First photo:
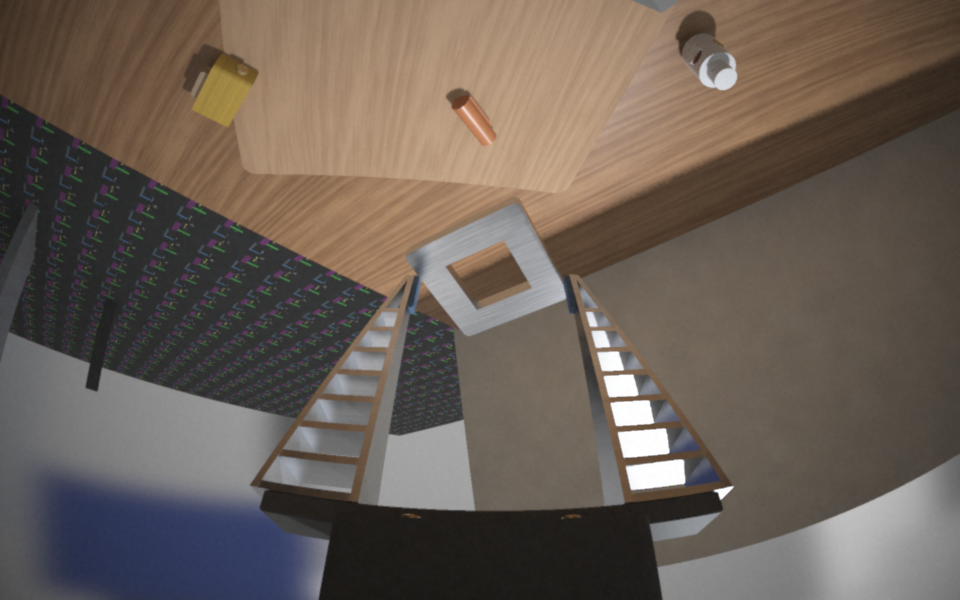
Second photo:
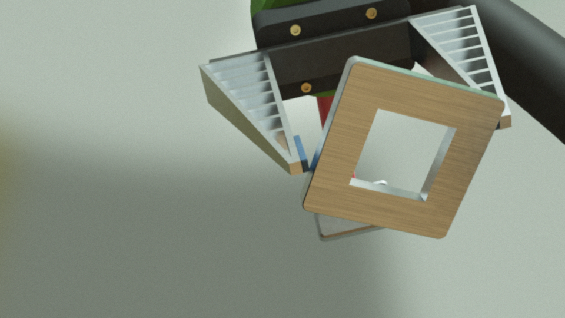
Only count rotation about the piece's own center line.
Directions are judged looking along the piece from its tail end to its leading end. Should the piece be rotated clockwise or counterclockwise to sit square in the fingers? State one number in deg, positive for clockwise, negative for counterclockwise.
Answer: 28
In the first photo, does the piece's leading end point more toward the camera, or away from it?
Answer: Away
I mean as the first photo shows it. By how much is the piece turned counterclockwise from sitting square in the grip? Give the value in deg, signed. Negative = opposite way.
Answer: 28
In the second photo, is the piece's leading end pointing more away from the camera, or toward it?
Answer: Toward
